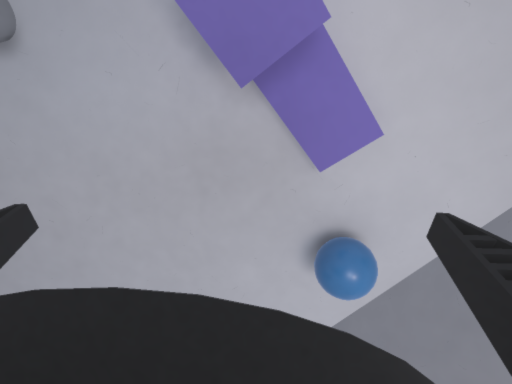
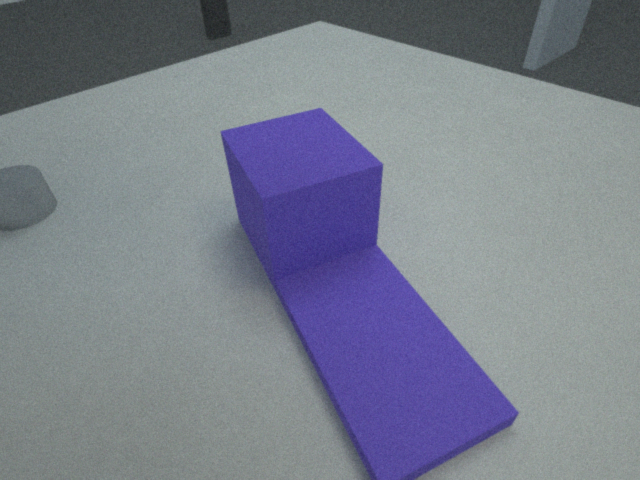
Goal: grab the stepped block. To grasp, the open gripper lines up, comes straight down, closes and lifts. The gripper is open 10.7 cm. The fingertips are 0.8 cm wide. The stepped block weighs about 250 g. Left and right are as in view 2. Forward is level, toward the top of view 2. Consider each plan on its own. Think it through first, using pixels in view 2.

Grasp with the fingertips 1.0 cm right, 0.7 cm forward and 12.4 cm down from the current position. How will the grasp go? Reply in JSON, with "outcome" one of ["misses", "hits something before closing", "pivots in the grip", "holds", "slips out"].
Open fingertips: (182, 217) and (423, 245)
Their height above the table: 4.3 cm
Way in: clear.
The fingers overlap it by 1.6 cm from their tips.
They meet a corner or a slope.
That's too steep for friction to hold.
Answer: {"outcome": "slips out"}

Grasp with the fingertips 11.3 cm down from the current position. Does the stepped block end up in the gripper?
Open fingertips: (147, 207) and (403, 237)
Their height above the table: 5.5 cm
Way in: clear.
Between the pads: nothing. They close 0.5 cm to the side of it.
Answer: No

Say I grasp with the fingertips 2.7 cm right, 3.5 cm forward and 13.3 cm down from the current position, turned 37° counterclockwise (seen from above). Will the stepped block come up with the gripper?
Open fingertips: (229, 239) and (425, 178)
Their height above the table: 3.4 cm
Way in: clear.
The fingers overlap it by 2.5 cm from their tips.
Width at the pads: 5.7 cm
Once gripped, the pads press on it head-on.
Weight: about 250 g
Center of mass: (313, 220), 0.6 cm horizontally from the middle of where it's gripped
The pads can hold that.
Answer: Yes
